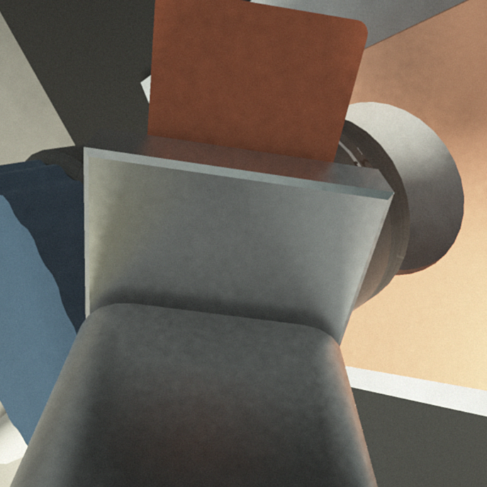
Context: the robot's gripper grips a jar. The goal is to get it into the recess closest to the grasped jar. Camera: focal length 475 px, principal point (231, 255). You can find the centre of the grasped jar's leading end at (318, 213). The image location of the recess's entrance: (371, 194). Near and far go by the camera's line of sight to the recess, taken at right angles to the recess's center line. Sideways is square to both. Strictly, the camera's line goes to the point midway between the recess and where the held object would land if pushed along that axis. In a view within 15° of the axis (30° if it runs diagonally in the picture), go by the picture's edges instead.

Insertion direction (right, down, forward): [0.71, -0.42, 0.56]
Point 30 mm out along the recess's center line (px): (324, 224)
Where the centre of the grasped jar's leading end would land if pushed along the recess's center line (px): (388, 171)
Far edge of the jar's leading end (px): (263, 247)
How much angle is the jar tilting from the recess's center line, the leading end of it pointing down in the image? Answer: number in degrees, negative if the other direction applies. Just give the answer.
6
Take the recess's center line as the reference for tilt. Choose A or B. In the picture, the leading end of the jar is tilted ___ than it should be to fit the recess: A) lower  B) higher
A
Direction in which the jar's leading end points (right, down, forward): [0.70, -0.28, 0.66]
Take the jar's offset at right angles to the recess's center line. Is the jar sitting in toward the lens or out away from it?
in
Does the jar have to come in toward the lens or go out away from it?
out
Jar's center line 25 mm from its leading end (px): (266, 233)
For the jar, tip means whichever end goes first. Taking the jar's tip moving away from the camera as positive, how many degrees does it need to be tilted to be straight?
-8°
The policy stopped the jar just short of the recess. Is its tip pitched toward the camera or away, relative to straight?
Its tip is pitched away from the camera.
